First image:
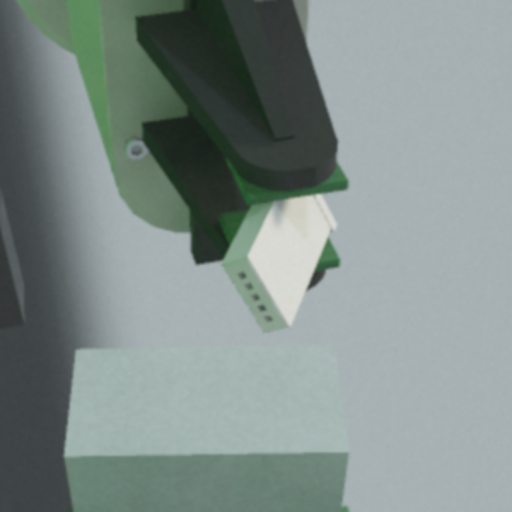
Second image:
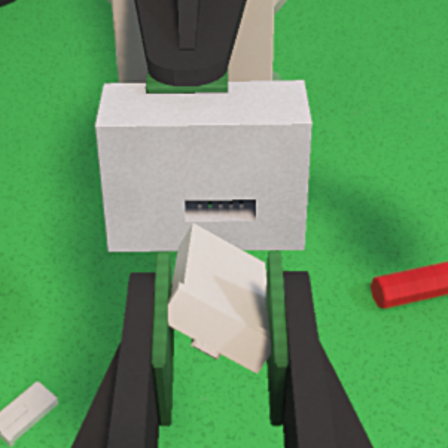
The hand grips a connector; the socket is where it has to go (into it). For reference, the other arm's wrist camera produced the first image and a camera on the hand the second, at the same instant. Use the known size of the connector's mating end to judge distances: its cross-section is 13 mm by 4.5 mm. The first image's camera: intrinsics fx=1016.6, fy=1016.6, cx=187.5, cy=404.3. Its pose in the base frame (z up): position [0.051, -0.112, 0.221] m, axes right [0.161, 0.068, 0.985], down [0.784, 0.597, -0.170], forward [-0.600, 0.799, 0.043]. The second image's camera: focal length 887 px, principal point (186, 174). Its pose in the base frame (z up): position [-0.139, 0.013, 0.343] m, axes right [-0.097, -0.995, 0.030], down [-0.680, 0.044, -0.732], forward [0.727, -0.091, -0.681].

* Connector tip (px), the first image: (255, 297)
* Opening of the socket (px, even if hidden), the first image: (168, 444)
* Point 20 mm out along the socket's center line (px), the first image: (170, 335)
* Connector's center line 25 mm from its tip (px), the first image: (299, 202)
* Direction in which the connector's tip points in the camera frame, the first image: [-0.32, 0.67, -0.67]
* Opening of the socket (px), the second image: (220, 210)
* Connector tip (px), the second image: (221, 254)
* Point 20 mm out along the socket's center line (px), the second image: (221, 279)
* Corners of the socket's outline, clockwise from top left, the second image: (184, 200), (256, 199), (255, 221), (185, 221)
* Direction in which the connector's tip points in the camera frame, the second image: [0.05, -0.26, 0.96]
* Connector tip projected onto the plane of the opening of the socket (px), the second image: (220, 157)
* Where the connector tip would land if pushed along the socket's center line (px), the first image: (265, 442)
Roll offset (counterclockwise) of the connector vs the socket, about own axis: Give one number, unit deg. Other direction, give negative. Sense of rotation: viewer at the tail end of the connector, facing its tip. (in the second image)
-31
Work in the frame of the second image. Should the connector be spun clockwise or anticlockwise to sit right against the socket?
anticlockwise
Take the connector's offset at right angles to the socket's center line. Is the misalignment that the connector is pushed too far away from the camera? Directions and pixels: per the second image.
No
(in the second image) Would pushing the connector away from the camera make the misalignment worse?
No
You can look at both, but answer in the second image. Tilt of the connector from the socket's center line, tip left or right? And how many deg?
Right, 1°
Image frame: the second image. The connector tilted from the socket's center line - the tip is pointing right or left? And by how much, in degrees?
Right, 1°
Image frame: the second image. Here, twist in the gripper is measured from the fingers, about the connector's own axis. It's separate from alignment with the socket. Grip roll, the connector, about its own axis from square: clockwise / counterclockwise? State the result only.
Clockwise
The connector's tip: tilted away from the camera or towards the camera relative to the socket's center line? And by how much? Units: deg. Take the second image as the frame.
Away, 19°
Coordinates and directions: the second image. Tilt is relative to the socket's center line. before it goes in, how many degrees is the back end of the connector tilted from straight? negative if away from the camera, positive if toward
+19°
